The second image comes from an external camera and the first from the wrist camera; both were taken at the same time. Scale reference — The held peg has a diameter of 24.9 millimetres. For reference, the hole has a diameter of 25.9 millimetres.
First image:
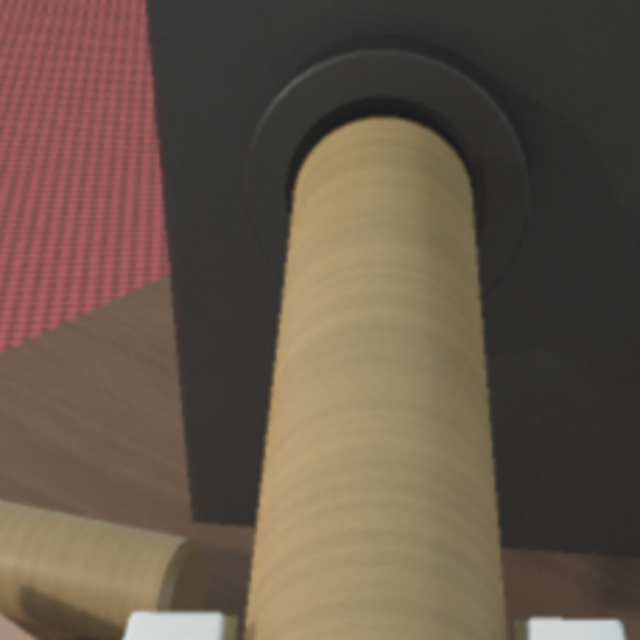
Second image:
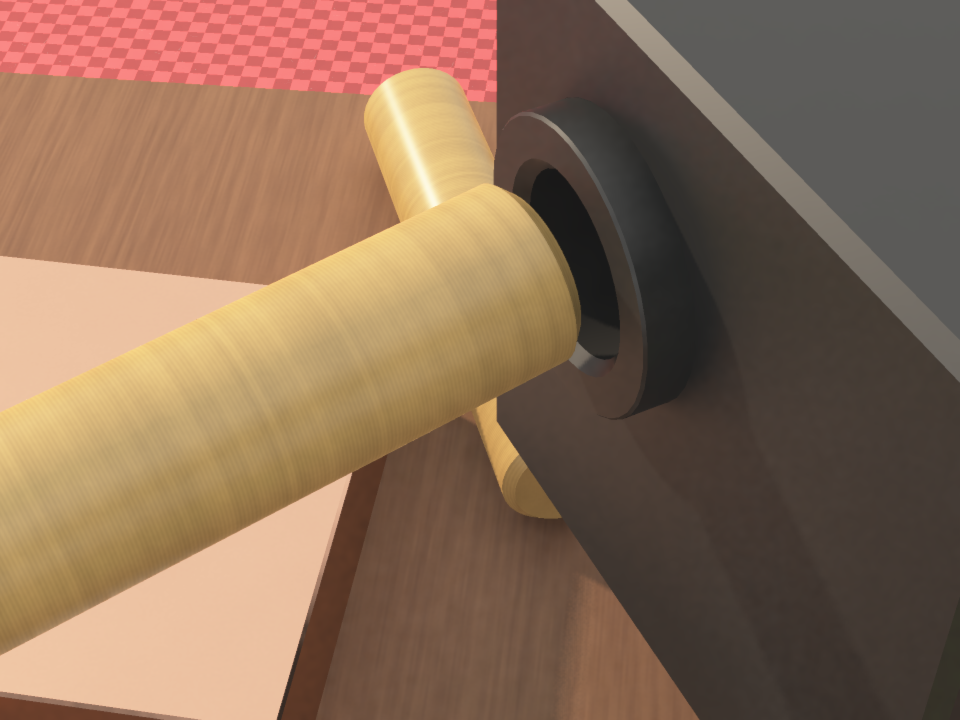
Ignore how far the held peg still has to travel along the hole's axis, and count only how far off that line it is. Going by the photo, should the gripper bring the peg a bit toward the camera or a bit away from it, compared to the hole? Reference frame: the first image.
A bit away from the camera, 2.1 mm.

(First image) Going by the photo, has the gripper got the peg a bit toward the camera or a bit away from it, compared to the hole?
A bit toward the camera, 2.1 mm.

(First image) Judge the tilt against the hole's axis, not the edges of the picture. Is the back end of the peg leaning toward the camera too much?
No

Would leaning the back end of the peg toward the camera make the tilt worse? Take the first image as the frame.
No

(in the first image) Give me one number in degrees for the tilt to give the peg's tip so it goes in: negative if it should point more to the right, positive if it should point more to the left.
-6.7°

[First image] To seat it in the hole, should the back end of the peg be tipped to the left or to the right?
left
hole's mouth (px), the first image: (385, 201)
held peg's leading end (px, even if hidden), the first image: (383, 198)
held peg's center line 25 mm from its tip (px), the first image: (381, 291)
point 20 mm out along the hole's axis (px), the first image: (369, 261)
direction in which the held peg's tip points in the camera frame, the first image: [0.01, -0.72, 0.70]
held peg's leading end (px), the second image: (534, 267)
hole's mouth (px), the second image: (563, 269)
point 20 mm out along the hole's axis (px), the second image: (422, 317)
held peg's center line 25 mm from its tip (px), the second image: (364, 351)
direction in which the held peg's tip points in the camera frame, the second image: [0.84, -0.43, 0.32]
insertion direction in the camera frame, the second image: [0.90, -0.32, 0.31]
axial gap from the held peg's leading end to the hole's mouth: 0.42 cm
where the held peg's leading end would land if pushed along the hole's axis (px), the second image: (564, 257)
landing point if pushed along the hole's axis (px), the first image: (386, 186)
